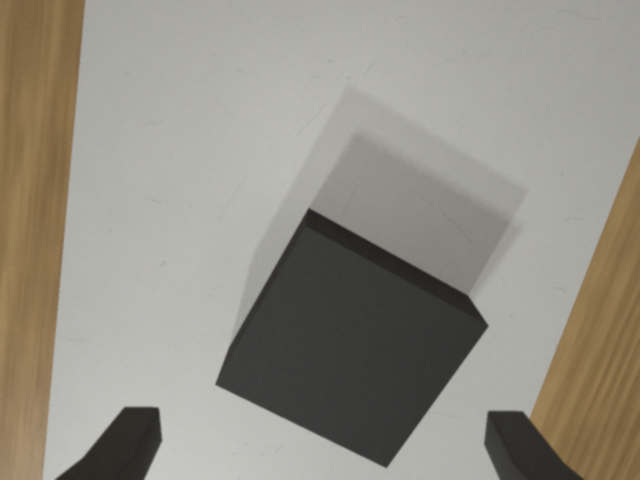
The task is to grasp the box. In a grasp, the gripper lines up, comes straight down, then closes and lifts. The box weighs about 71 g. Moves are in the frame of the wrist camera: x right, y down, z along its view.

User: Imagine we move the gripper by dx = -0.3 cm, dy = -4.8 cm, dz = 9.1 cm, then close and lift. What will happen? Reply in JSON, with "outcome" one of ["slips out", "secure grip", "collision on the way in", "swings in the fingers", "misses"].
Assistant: {"outcome": "misses"}

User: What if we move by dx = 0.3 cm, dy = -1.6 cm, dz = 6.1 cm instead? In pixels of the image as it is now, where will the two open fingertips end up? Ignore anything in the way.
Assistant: (222, 318) and (440, 320)

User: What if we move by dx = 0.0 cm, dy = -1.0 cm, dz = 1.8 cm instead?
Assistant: (180, 365) and (464, 368)

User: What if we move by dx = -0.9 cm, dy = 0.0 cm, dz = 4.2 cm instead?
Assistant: (172, 378) and (416, 381)

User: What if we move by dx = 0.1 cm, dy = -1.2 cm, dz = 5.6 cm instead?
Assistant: (212, 333) and (436, 336)
